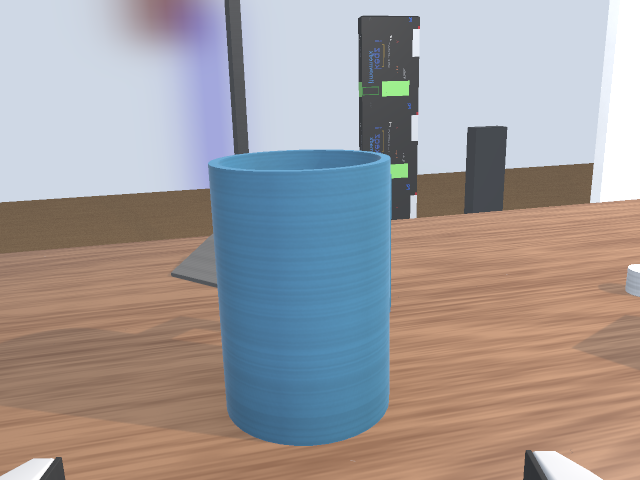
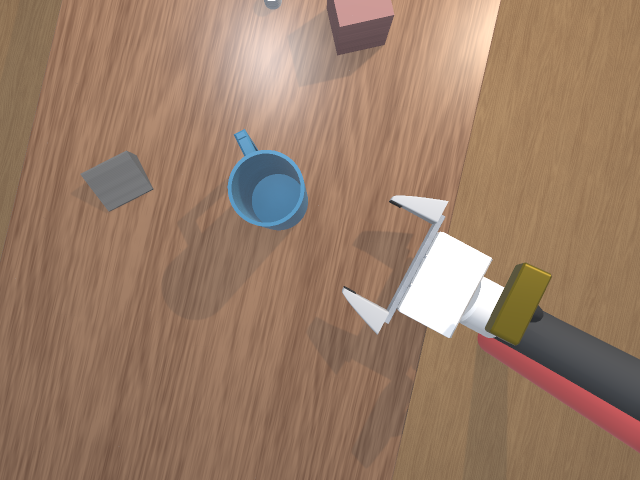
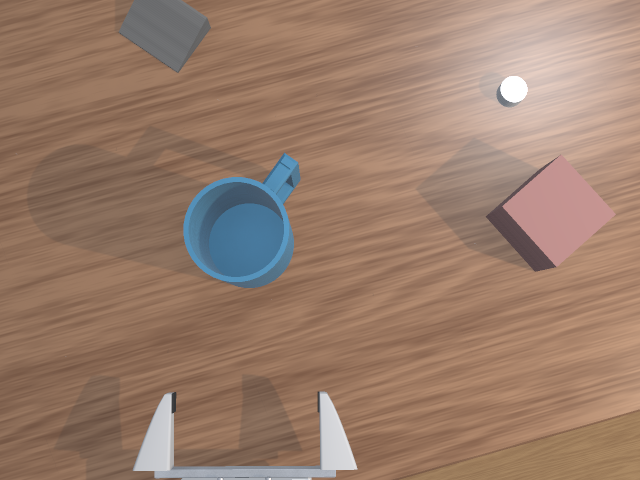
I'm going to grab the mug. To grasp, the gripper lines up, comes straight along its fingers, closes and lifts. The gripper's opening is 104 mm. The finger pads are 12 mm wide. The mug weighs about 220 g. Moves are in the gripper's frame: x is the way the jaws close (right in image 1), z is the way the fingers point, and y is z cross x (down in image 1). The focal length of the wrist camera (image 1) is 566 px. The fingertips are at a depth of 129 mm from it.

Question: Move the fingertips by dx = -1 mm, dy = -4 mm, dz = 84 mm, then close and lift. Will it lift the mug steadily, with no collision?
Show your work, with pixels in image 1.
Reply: Open fingertips: (163, 318) and (444, 312)
Their height above the table: 51 mm
Way in: clear.
The fingers overlap it by 7 mm from their tips.
They only catch its edge, so the first finger pushes it aside.
Answer: No.

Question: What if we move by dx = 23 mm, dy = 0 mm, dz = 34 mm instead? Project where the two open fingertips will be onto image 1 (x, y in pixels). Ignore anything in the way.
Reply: (197, 397) and (563, 391)

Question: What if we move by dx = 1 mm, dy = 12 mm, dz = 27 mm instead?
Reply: (119, 450) and (492, 444)
